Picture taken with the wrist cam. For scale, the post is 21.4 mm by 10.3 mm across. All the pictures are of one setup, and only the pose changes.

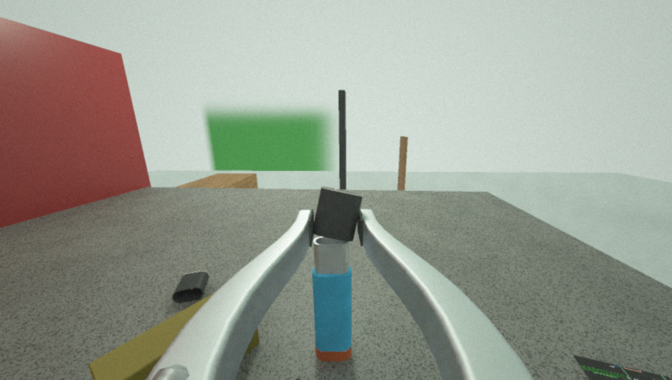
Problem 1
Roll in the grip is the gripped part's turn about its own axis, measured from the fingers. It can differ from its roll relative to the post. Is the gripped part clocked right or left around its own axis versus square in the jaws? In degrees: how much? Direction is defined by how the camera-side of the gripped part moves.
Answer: right, 1.3 deg
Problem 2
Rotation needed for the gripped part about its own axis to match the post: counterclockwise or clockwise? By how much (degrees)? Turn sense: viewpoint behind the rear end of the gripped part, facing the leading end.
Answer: 0.0 deg
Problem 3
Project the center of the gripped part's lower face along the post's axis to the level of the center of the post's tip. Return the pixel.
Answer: [332, 242]
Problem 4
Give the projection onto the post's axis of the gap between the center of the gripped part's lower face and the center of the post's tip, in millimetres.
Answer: 4 mm

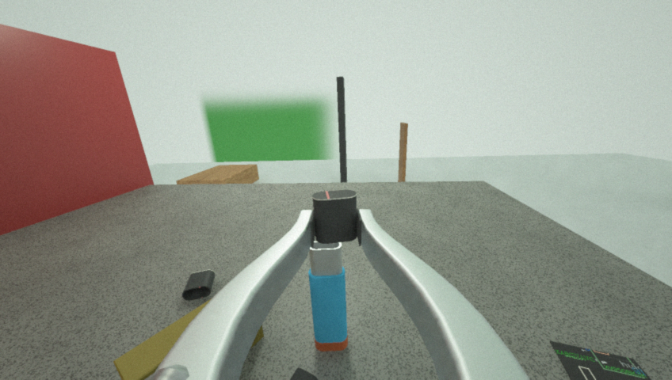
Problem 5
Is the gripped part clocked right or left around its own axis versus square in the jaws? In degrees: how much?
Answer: right, 6.8 deg
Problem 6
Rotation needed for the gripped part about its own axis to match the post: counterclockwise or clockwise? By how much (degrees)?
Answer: clockwise, 6.7 deg
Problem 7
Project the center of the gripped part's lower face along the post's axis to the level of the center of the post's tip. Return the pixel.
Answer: [337, 254]
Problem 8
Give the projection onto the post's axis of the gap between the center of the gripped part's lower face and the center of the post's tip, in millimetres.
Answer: 12 mm

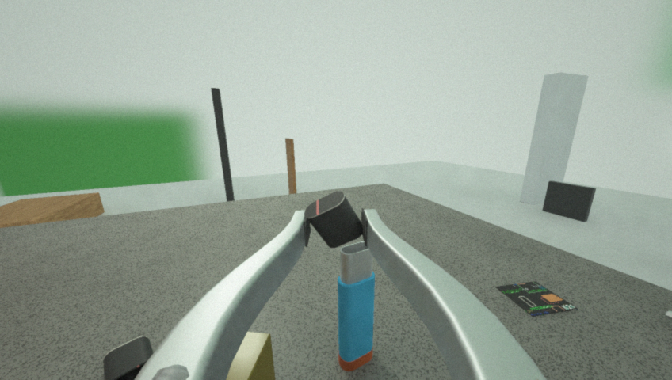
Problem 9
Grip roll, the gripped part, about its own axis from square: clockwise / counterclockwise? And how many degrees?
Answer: counterclockwise, 4.5 deg
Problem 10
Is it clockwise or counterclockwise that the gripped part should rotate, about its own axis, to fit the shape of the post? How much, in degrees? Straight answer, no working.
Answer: counterclockwise, 28.3 deg
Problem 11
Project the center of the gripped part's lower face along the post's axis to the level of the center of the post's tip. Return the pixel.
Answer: [345, 246]
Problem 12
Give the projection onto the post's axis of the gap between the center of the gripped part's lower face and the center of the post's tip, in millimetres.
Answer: 7 mm

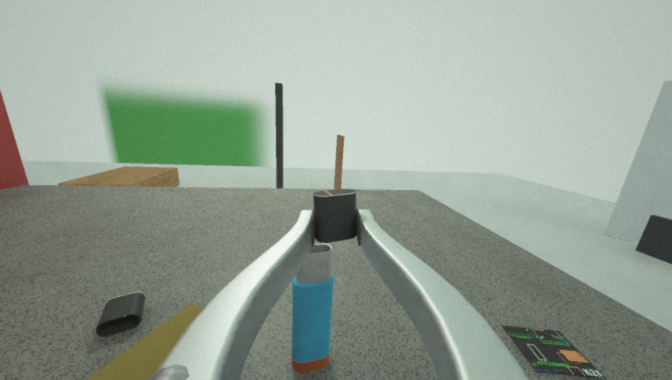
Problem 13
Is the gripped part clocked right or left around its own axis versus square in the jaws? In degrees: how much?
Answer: right, 18.3 deg
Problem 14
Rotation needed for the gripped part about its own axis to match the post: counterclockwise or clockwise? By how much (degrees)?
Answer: clockwise, 3.1 deg
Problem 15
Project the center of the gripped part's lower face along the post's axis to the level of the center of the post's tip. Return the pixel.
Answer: [335, 246]
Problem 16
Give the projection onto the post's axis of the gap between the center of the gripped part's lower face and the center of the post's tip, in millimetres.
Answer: 7 mm

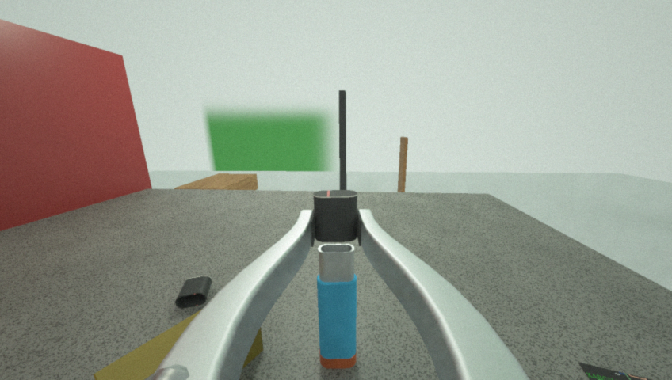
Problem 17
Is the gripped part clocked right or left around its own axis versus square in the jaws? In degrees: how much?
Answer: 0.0 deg
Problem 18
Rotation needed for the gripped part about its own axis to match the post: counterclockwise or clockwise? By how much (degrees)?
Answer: 0.0 deg
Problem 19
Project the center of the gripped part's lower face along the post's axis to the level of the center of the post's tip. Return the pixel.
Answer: [336, 248]
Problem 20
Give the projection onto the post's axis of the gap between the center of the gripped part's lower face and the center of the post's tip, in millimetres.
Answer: 7 mm
